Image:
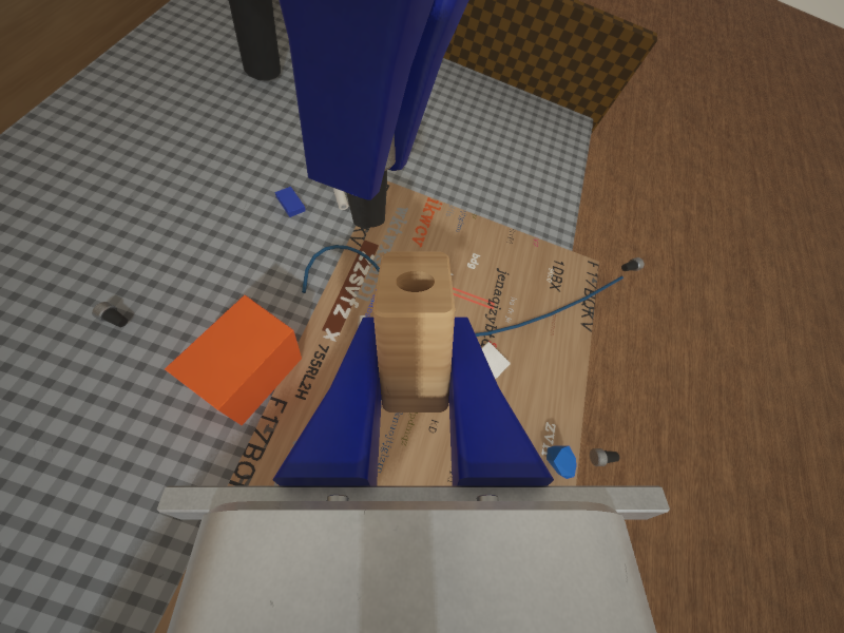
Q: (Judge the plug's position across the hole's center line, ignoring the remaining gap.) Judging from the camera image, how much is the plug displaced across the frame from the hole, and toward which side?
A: 12.1 mm toward the left

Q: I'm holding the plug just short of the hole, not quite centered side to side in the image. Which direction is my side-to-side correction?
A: Rightward.

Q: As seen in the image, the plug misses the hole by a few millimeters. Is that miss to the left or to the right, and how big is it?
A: To the left, 12.1 mm

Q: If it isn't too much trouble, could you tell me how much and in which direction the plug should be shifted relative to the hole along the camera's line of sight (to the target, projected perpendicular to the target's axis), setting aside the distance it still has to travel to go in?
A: 4.6 mm toward the camera
